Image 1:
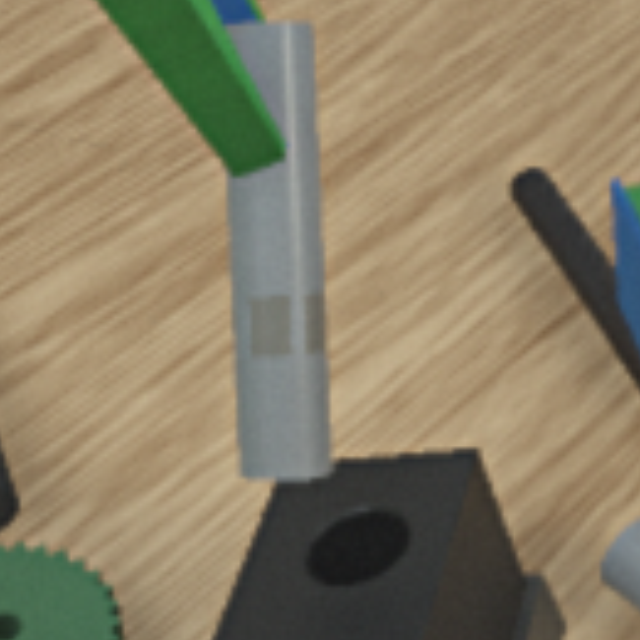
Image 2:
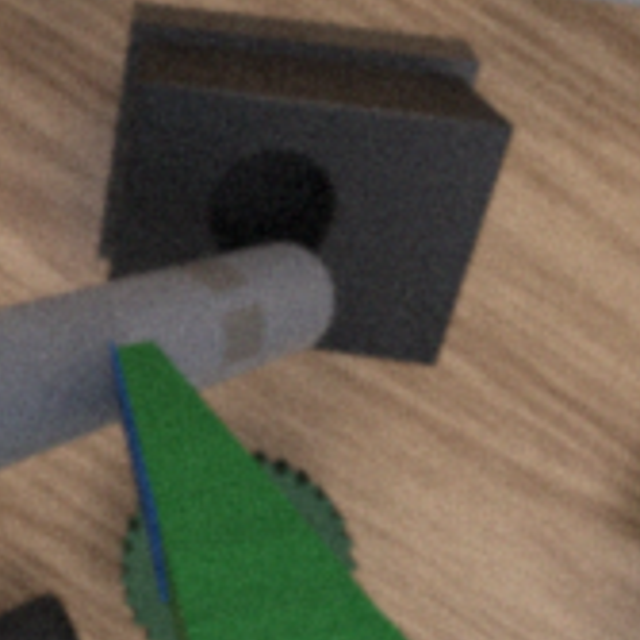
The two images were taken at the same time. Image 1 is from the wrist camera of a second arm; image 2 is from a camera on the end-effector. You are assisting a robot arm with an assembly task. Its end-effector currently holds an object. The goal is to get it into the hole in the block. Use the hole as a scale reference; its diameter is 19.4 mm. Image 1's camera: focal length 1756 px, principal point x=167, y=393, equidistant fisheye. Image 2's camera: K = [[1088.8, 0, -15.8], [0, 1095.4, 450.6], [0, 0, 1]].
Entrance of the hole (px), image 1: x=356, y=544

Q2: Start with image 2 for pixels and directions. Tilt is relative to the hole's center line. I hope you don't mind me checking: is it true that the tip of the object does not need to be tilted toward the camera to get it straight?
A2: No
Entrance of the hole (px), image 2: x=271, y=214
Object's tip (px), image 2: x=281, y=299
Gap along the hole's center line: 0.020 m
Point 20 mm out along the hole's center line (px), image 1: x=320, y=463
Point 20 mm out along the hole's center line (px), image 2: x=281, y=257

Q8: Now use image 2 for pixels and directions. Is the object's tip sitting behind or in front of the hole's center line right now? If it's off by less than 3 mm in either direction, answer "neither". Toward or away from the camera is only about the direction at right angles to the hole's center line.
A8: Behind

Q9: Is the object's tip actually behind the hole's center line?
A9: Yes
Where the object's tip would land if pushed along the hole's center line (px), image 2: x=271, y=253
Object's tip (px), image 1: x=285, y=473
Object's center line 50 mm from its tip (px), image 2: x=84, y=360

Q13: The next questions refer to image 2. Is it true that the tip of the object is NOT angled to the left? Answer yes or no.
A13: yes

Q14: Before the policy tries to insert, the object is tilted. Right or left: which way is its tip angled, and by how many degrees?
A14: Right, 27 degrees
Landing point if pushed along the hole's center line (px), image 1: x=322, y=552

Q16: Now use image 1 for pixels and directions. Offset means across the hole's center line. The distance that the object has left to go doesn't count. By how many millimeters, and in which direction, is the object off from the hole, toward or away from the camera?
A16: 2 mm away from the camera

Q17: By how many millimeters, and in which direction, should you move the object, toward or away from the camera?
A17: 2 mm toward the camera

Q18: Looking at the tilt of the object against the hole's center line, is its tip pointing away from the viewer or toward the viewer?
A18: Toward

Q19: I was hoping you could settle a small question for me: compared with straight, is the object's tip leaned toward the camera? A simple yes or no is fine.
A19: Yes
